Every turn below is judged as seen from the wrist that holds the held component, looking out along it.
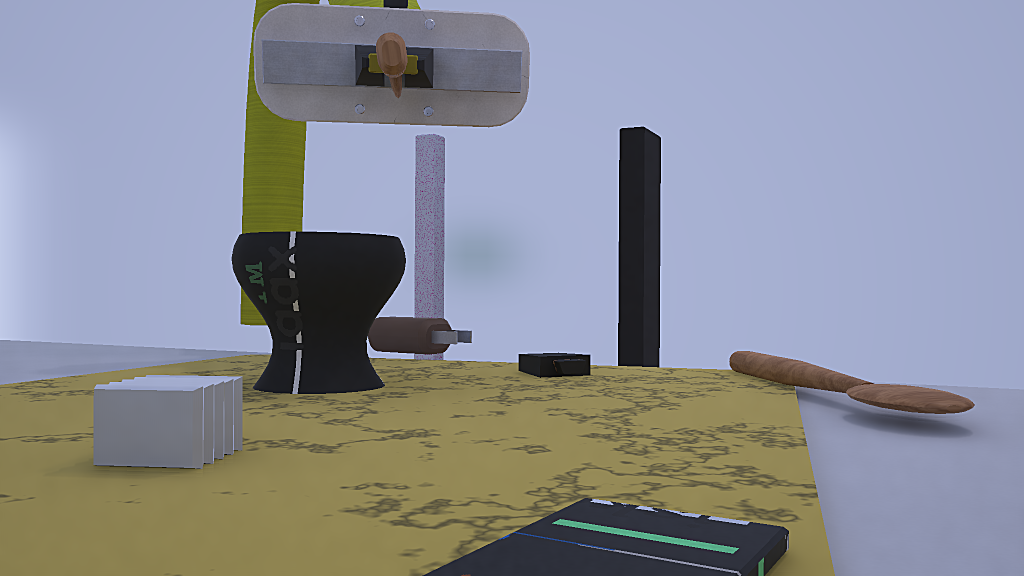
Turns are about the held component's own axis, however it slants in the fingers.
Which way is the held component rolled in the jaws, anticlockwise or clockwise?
Clockwise
